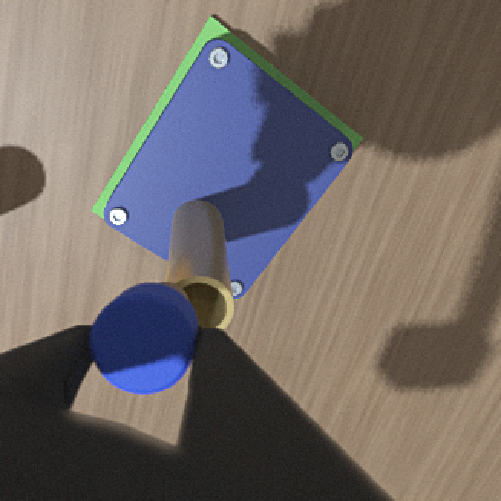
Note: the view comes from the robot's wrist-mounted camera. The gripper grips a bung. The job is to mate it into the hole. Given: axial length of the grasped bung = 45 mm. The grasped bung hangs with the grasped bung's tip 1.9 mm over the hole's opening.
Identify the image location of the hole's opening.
[199, 308]
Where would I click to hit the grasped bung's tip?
[166, 304]
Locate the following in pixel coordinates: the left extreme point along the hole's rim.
[170, 307]
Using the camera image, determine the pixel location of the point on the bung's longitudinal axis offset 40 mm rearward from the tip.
[144, 340]
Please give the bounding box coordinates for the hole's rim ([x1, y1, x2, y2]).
[170, 282, 226, 332]
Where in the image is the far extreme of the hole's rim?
[197, 332]
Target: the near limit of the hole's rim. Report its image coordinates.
[200, 282]
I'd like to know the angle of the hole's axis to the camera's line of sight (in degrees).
27°
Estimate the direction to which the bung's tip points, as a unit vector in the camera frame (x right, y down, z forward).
[-0.02, -0.22, 0.98]
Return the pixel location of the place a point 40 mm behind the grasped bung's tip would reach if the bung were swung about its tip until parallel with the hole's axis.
[158, 391]
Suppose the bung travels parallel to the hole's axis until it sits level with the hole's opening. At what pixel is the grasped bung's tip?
[167, 301]
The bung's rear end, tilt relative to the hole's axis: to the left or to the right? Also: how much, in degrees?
left, 4°
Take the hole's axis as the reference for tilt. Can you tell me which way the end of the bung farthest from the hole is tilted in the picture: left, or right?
Left
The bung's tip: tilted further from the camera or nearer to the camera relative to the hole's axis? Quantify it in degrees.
further, 16°
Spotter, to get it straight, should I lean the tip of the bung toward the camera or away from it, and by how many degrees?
Toward the camera, 16°
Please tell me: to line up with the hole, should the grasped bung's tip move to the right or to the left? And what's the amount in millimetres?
right, 8.7 mm
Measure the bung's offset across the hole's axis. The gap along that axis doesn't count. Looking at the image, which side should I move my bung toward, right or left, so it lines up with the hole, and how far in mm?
Right, 8.7 mm
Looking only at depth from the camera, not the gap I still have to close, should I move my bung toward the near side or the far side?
Toward the far side.
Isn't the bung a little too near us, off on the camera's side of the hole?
Yes
